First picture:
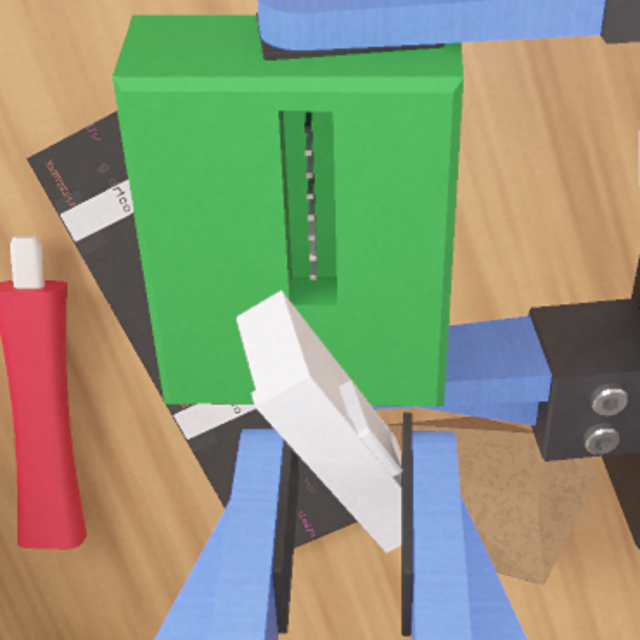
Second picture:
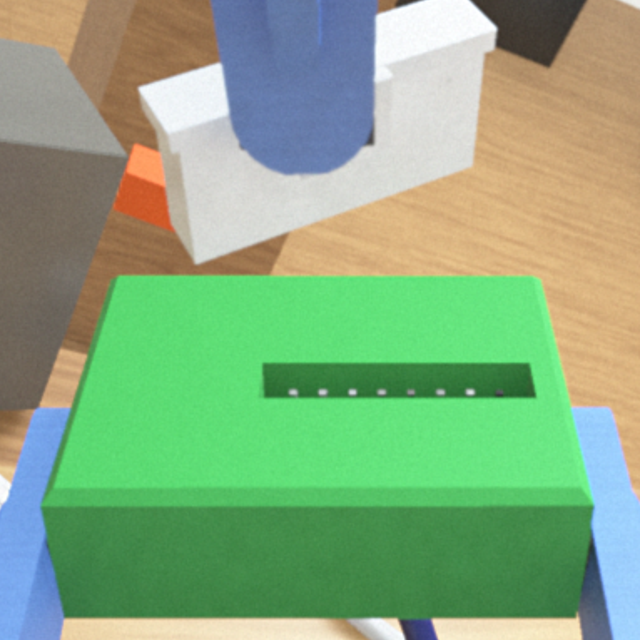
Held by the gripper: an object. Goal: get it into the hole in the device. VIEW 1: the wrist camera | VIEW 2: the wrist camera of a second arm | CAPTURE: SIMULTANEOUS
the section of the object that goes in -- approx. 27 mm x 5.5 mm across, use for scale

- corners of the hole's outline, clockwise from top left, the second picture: x=262, y=362, x=529, y=362, x=537, y=398, x=258, y=398
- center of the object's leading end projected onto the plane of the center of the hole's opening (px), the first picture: x=328, y=261

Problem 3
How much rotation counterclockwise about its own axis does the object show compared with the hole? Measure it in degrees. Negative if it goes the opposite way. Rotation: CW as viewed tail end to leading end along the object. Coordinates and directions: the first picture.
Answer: 27
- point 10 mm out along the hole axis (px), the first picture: x=305, y=265
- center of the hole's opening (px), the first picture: x=309, y=214

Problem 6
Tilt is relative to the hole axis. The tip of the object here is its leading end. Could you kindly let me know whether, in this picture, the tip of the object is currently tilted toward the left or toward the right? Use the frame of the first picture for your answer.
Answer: The tip is tilted toward the left.

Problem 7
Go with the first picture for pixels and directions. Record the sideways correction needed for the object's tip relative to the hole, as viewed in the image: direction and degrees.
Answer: Right, 15°
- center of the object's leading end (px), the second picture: x=325, y=196

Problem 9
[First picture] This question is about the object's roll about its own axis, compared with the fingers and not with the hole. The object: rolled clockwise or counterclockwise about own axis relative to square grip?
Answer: counterclockwise
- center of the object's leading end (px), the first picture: x=320, y=378
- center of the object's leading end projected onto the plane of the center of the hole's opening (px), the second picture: x=328, y=392
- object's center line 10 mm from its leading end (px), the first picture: x=340, y=440

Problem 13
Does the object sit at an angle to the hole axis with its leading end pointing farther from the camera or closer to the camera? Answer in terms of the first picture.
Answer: farther

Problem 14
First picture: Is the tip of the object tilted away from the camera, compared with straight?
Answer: Yes
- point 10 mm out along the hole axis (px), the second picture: x=398, y=296
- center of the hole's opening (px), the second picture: x=396, y=380
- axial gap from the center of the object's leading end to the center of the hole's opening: 21.7 mm

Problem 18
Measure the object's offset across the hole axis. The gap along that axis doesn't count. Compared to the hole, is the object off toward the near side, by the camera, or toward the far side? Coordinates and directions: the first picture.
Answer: Toward the far side, 6.6 mm.

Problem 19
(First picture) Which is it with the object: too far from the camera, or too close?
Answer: Too far from the camera, 6.6 mm.
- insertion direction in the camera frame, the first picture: [0.03, -0.71, 0.71]

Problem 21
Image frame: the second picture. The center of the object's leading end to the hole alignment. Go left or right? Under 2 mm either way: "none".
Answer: right
